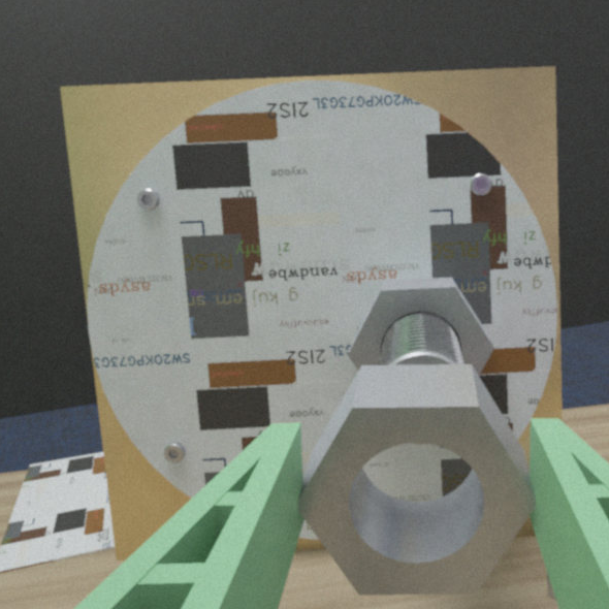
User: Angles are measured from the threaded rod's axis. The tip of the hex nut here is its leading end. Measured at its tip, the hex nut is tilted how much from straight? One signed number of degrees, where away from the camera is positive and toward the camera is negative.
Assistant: -6°
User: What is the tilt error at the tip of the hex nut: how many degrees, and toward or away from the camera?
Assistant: 6° toward the camera
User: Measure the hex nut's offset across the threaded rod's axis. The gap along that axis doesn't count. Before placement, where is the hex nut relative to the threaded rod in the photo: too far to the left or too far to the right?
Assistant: It's too far to the left.
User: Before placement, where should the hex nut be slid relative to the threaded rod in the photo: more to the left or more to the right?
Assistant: It should be slid more to the right.
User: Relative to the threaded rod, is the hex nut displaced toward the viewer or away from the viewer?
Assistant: Away from the viewer
